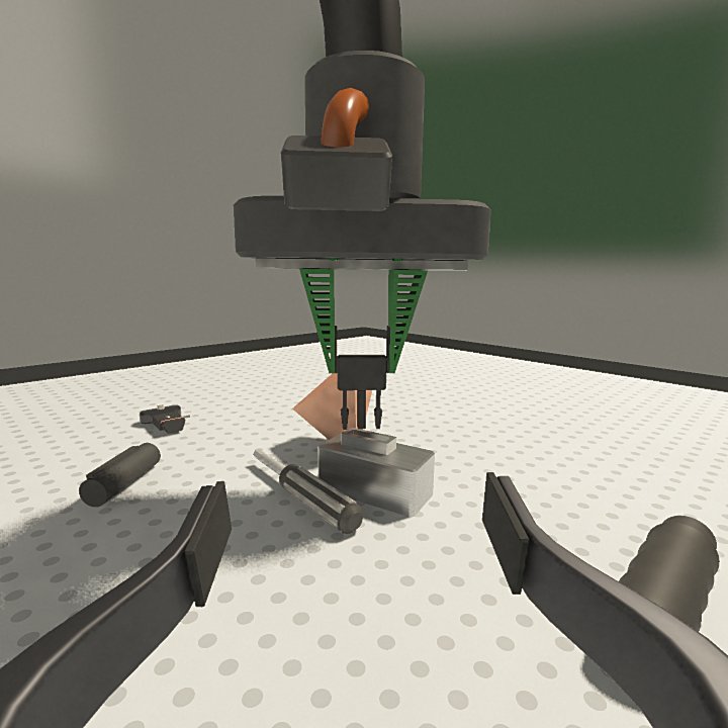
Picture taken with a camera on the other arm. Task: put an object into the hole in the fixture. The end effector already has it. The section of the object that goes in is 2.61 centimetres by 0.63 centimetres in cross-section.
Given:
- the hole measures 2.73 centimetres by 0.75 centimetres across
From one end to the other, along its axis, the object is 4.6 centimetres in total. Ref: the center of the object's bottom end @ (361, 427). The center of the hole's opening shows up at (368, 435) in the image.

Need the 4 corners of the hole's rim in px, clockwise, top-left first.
(346, 432), (353, 429), (391, 437), (385, 441)

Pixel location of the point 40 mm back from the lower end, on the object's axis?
(361, 365)

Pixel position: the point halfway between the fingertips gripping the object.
(361, 372)

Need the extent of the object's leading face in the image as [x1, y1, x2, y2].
[342, 425, 380, 429]

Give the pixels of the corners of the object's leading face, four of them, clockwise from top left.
(342, 426), (379, 425), (380, 429), (342, 429)

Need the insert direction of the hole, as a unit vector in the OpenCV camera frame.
[-0.01, 0.98, 0.21]

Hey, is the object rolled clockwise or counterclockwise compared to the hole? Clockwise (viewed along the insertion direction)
counterclockwise

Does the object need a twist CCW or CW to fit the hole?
It needs a 34° twist CW.

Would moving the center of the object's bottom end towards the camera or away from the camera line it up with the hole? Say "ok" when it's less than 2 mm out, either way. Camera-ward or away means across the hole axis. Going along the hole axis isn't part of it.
towards

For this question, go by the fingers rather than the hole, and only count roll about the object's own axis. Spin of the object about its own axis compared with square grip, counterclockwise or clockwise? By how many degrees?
0 deg

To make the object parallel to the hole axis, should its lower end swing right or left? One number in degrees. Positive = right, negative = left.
0
